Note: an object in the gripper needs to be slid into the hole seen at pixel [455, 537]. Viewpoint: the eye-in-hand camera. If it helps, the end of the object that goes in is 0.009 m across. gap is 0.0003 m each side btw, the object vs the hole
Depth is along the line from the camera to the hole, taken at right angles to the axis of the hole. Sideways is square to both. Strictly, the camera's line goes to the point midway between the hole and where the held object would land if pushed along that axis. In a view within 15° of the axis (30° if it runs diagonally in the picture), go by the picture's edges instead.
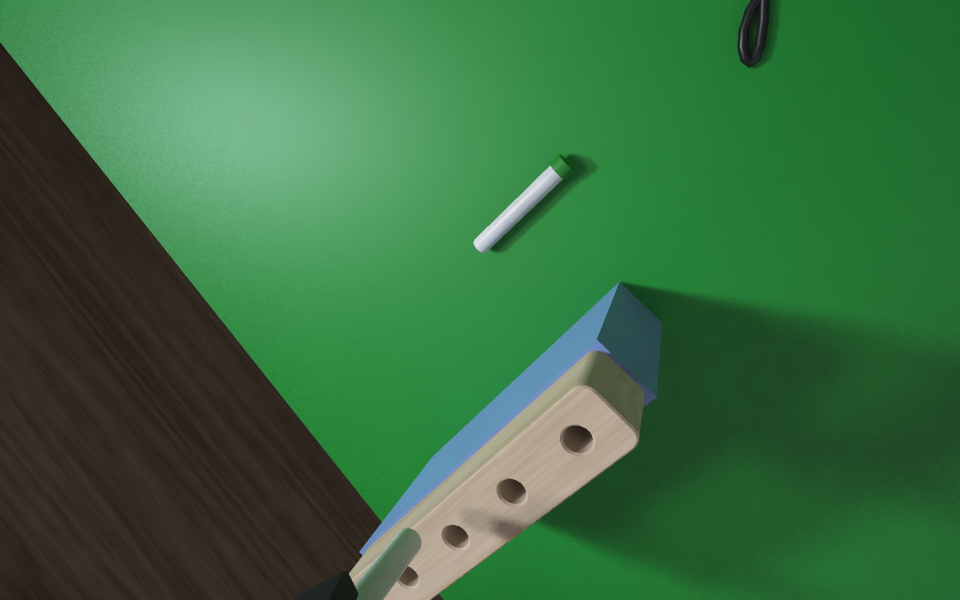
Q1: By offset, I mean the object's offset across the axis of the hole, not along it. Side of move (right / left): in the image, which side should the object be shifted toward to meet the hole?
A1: Right
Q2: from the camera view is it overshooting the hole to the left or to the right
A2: to the left
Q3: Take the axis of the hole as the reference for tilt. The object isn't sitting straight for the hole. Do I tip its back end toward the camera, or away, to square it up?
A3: Away
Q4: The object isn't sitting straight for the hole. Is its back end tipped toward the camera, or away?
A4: Toward
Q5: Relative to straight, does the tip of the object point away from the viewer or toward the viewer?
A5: away
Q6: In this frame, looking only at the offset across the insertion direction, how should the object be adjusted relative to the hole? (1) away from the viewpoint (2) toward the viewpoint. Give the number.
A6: 1
